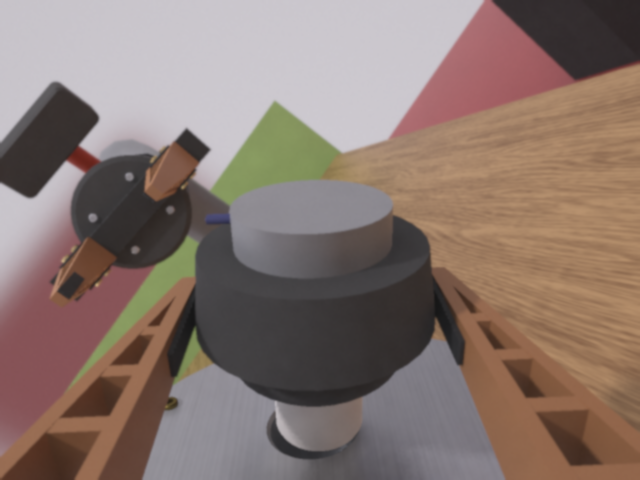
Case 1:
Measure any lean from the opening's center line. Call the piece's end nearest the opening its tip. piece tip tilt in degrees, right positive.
-2
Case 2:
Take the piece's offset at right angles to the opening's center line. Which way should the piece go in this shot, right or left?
It should go left.
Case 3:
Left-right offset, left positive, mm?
-1.9 mm
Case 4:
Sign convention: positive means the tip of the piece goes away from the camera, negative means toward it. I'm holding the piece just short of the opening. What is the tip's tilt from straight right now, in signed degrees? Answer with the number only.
3
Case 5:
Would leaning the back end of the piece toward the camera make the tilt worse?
Yes
